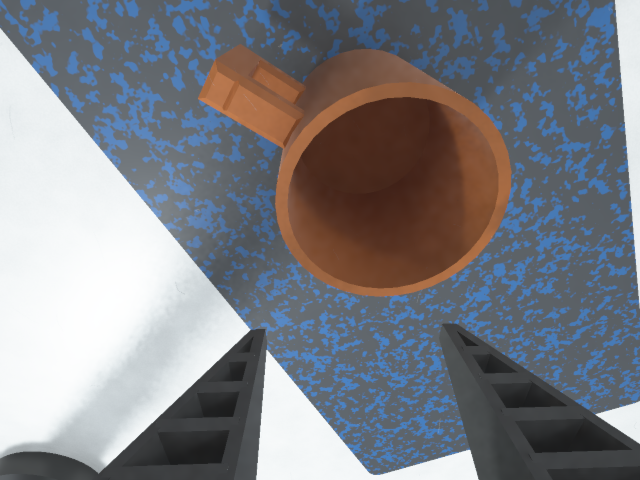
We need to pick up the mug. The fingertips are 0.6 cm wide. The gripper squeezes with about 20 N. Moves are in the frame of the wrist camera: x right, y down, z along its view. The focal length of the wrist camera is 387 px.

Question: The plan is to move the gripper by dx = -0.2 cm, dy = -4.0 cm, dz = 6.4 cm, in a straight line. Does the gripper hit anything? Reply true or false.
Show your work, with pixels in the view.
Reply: Path of the gripper's tip: [353, 333] to [337, 210]
Height above the table: 10.1 cm to 2.6 cm
After 2.4 cm, a finger hits the mug at [419, 287].
Answer: true

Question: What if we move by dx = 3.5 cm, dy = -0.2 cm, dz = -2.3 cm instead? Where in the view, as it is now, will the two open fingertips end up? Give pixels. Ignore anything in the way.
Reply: [410, 351] and [628, 344]

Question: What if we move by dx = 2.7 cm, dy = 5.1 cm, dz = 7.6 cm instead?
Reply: [345, 403] and [448, 400]

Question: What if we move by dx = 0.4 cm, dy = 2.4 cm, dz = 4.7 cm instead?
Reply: [293, 367] and [415, 364]

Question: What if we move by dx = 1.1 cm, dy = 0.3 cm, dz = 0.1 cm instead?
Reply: [306, 346] and [477, 341]

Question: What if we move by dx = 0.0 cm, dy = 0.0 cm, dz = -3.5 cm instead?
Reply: [240, 382] and [497, 374]

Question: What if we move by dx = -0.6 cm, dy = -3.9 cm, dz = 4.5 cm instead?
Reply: [267, 209] and [391, 206]

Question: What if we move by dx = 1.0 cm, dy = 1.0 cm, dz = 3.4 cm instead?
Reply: [306, 339] and [439, 335]

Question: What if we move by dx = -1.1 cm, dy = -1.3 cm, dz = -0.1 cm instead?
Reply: [226, 290] and [403, 285]
